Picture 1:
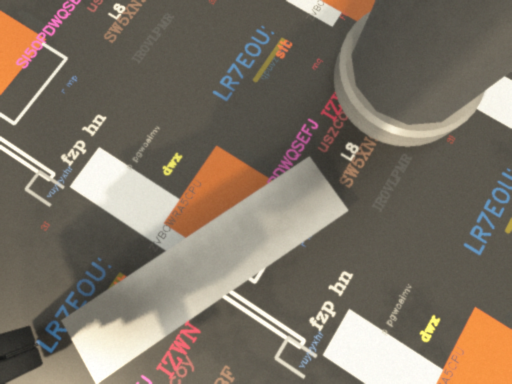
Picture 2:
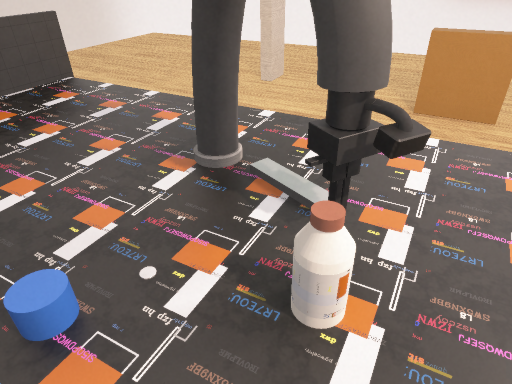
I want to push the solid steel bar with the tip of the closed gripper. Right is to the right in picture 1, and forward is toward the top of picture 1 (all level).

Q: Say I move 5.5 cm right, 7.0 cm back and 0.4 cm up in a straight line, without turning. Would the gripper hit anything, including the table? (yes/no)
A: no
